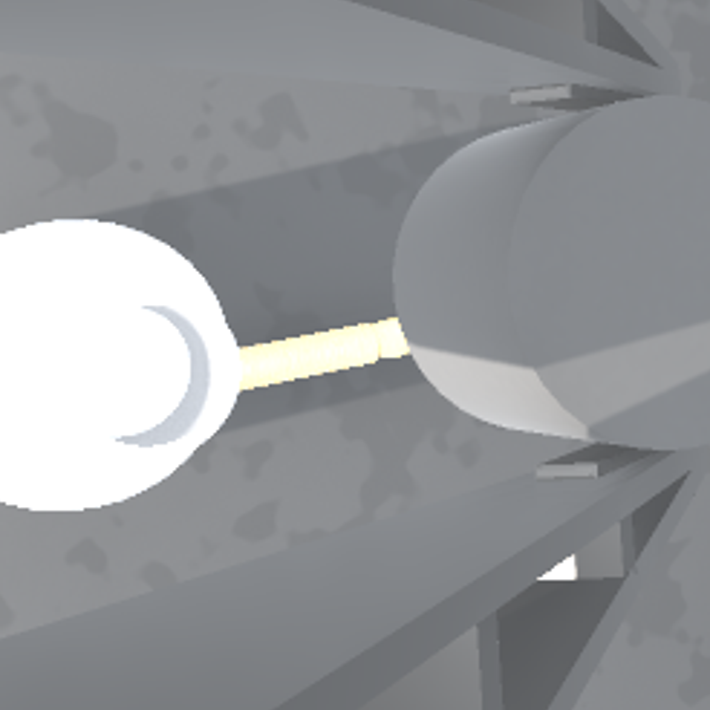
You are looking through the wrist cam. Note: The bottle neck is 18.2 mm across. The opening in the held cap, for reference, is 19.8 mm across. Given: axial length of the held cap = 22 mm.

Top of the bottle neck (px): [152, 375]
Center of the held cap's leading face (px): [541, 277]
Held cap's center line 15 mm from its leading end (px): [628, 273]
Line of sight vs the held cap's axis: 23.7°
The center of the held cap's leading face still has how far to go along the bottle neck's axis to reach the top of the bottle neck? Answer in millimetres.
Unclear from nearly end-on: roughly 52 to 72 mm. A look from the side would settle it.
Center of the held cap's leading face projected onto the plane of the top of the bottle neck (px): [303, 288]
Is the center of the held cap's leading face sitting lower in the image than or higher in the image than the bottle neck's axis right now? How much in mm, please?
9.4 mm higher
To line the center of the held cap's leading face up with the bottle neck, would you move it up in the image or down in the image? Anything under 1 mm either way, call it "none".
Down
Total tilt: 0.0°
